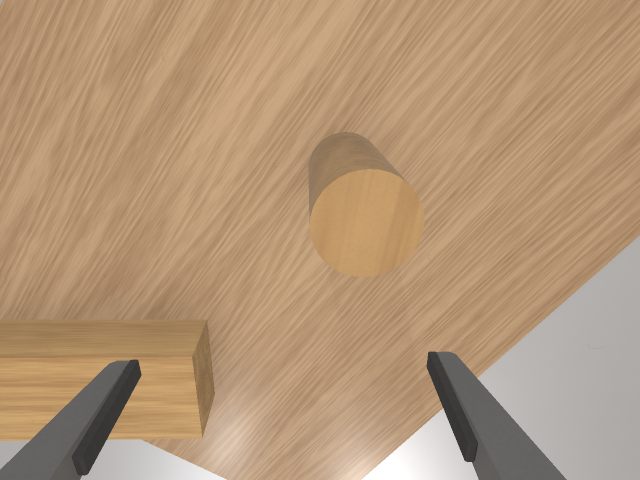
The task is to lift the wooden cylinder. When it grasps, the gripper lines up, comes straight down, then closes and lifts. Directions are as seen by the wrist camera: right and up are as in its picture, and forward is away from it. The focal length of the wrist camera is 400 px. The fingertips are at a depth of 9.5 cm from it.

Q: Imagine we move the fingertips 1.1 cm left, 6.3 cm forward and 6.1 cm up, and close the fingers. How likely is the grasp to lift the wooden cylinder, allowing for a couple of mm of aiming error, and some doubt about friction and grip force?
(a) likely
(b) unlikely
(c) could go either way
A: b

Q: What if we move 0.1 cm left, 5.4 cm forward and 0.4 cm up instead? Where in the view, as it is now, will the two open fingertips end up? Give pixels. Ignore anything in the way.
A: (203, 310) and (385, 305)

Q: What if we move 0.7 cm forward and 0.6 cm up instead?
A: (153, 333) and (419, 326)

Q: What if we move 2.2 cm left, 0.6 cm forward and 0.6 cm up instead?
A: (64, 334) and (334, 327)

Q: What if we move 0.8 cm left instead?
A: (108, 366) and (394, 358)
